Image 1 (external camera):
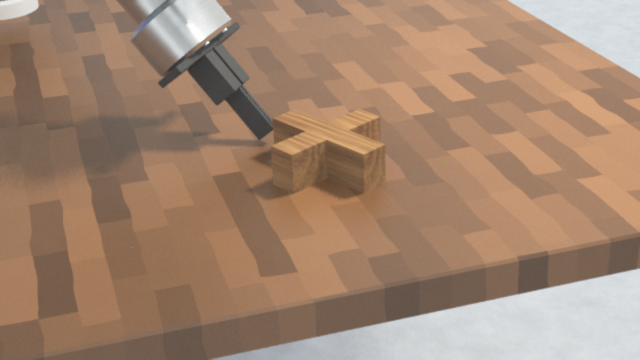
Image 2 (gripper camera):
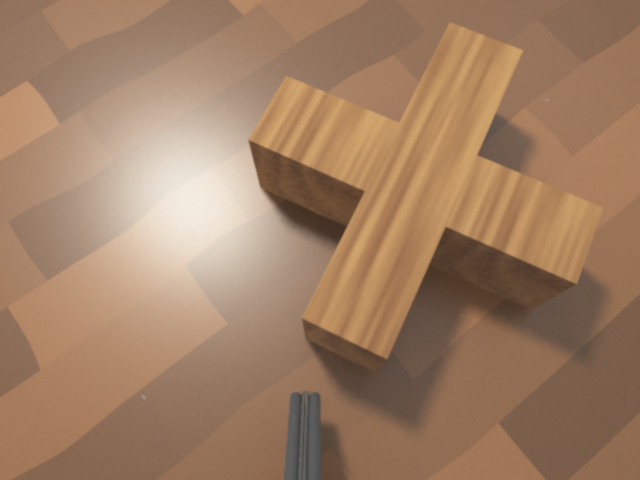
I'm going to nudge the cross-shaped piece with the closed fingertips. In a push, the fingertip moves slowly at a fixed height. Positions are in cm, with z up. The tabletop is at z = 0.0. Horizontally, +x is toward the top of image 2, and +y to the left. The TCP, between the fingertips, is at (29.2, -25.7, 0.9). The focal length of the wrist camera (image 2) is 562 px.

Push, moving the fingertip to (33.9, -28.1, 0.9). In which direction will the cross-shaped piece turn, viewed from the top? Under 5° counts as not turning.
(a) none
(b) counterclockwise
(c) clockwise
a
